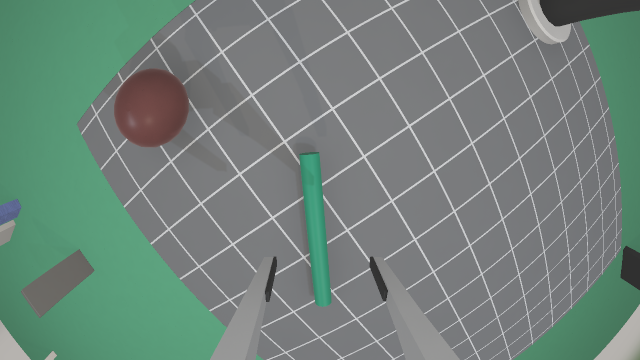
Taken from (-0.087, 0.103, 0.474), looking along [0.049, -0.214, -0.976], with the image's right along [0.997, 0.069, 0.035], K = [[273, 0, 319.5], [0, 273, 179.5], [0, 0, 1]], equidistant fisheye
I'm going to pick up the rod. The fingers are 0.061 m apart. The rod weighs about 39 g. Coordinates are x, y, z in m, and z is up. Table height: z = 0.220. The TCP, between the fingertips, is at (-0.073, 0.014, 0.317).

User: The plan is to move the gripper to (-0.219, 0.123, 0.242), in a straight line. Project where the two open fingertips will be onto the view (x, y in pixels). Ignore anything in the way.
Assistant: (142, 97) and (197, 92)

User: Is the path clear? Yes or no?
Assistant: No

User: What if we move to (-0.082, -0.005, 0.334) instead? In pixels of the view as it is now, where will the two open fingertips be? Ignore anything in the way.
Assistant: (260, 298) and (356, 299)

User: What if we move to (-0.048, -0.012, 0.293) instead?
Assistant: (312, 277) and (389, 275)

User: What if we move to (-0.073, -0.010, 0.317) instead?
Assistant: (276, 291) and (364, 291)

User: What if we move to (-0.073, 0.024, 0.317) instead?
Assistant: (277, 247) and (371, 248)
